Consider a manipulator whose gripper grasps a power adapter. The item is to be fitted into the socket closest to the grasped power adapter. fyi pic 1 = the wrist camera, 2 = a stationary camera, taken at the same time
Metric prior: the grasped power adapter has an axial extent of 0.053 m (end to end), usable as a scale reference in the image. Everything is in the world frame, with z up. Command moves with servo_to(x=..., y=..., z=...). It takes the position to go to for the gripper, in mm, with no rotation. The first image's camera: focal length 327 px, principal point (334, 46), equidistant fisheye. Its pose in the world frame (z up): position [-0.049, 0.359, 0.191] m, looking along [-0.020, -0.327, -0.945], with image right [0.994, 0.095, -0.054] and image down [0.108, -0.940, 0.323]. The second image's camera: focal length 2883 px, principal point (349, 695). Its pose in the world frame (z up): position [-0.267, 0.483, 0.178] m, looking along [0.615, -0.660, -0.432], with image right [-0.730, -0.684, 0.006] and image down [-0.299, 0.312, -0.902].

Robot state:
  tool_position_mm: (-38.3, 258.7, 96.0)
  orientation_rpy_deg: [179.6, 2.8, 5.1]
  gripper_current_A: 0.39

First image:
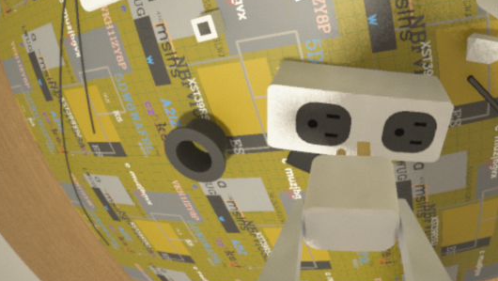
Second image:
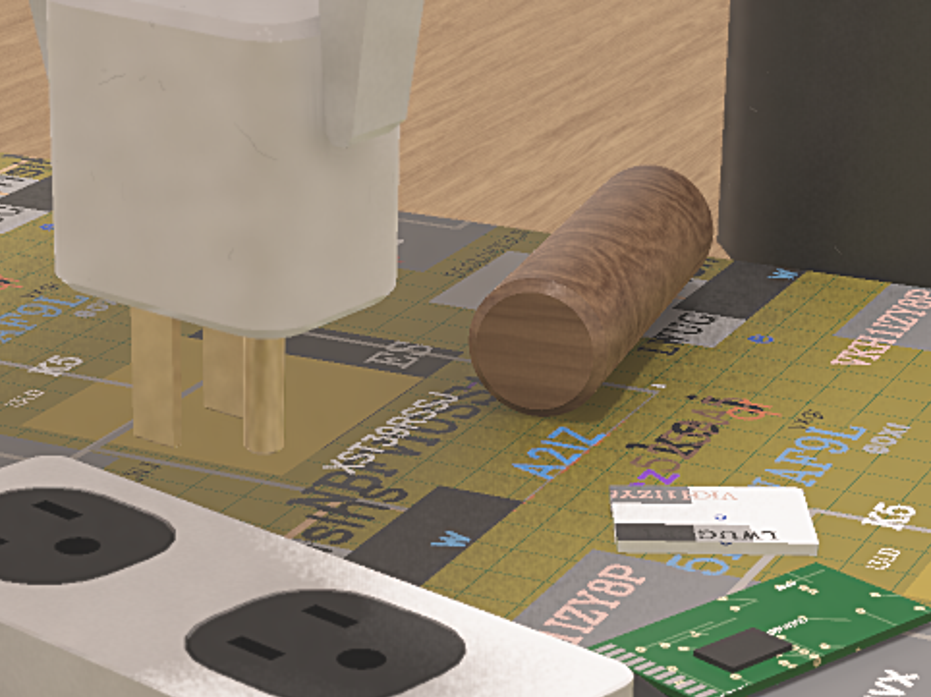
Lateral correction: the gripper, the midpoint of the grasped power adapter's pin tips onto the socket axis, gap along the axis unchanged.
servo_to(x=-55.2, y=259.4, z=96.0)

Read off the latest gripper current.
0.39 A

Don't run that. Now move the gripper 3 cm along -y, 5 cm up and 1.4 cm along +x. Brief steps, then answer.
Now at (-38.3, 258.7, 96.0)
Move by (14.0, -30.0, 50.0)
x: -38.3 + 14.0 = -24.3
y: 258.7 - 30.0 = 228.7
z: 96.0 + 50.0 = 146.0
=> servo_to(x=-24.3, y=228.7, z=146.0)
